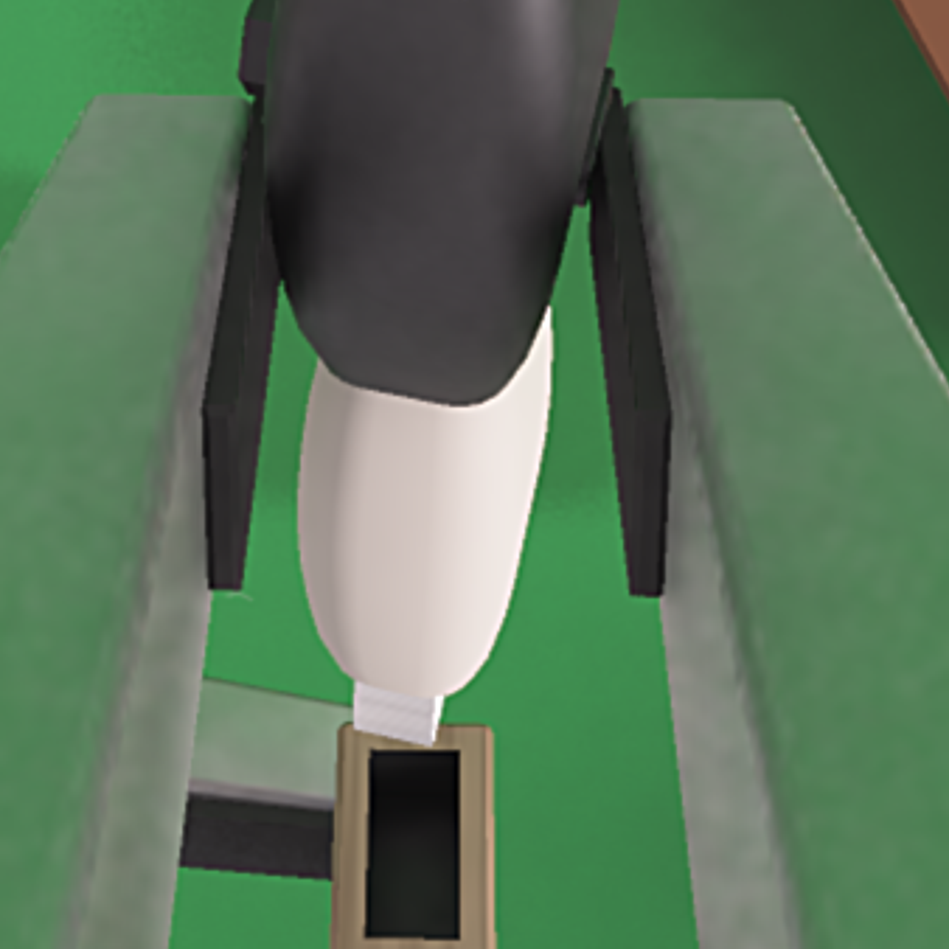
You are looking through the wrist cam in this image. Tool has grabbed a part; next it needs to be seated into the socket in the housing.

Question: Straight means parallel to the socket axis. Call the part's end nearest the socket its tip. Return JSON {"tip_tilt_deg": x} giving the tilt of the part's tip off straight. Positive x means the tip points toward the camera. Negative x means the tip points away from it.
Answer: {"tip_tilt_deg": 2}
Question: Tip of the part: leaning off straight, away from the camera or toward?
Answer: Toward
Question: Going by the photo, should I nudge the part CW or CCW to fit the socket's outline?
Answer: Nudge it 12° CCW.
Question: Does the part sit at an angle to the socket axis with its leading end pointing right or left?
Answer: left
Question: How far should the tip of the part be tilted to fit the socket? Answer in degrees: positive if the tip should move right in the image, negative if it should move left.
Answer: +2°
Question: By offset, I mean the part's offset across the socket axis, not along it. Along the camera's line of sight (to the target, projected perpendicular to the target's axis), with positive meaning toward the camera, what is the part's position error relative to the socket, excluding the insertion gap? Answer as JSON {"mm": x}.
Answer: {"mm": -5}
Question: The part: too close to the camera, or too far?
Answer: Too far
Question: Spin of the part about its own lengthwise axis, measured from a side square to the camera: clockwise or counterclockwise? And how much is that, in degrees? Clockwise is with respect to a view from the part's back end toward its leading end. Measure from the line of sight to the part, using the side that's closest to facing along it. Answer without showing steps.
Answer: 9 degrees clockwise
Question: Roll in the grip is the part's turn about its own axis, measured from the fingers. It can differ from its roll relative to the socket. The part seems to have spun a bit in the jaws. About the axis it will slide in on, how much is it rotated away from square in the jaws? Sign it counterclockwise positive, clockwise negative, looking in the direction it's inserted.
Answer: -12°
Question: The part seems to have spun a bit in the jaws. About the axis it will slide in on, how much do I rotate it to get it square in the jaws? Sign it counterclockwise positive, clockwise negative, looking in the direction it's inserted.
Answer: 12°
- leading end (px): (412, 660)
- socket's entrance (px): (413, 841)
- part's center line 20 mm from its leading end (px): (426, 432)
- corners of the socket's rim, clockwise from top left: (368, 748), (460, 750), (460, 940), (363, 938)
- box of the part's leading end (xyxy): [356, 578, 466, 746]
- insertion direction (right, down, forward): [0.02, 0.70, 0.71]
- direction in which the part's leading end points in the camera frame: [-0.02, 0.73, 0.68]
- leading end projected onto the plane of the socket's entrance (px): (413, 750)
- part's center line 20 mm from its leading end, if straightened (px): (411, 447)
